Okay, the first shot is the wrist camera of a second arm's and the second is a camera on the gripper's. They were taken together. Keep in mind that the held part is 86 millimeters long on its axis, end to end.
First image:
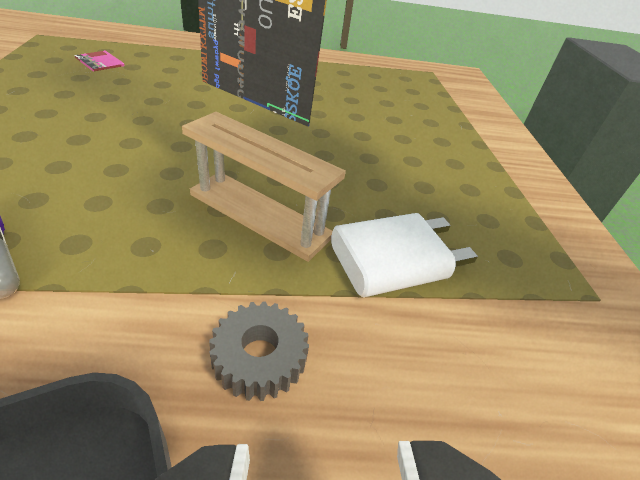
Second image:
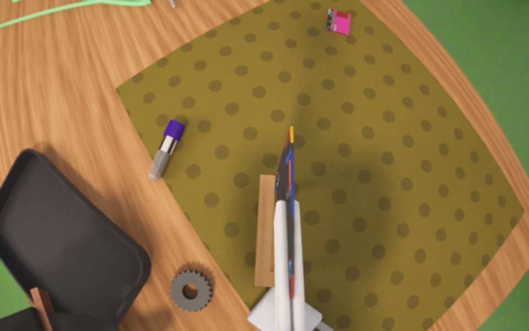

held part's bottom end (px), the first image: (253,102)
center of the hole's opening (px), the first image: (260,146)
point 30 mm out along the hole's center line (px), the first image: (261,77)
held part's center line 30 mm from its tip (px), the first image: (256,22)
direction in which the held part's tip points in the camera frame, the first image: [-0.15, 0.73, 0.67]
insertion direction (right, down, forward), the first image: [-0.11, 0.73, 0.67]
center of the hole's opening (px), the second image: (274,229)
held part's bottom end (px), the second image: (275,221)
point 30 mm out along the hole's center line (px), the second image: (276,227)
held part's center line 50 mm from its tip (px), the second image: (282,217)
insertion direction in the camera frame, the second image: [-0.01, 0.25, 0.97]
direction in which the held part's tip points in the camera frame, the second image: [-0.02, 0.23, 0.97]
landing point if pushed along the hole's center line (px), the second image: (274,223)
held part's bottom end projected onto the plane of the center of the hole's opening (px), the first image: (253,143)
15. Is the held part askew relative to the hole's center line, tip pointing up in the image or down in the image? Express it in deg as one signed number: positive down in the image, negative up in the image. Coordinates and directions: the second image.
-1
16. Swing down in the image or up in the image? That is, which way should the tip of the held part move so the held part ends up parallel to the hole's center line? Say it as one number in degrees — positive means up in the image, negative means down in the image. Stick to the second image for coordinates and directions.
-1
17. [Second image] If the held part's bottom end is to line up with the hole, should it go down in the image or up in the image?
down
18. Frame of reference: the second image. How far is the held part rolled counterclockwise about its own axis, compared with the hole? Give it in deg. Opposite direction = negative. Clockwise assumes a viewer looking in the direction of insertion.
2
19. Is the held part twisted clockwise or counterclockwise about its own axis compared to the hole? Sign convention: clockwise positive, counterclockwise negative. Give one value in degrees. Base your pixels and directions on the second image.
-2
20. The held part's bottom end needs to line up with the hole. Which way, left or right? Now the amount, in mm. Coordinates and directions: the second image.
0 mm
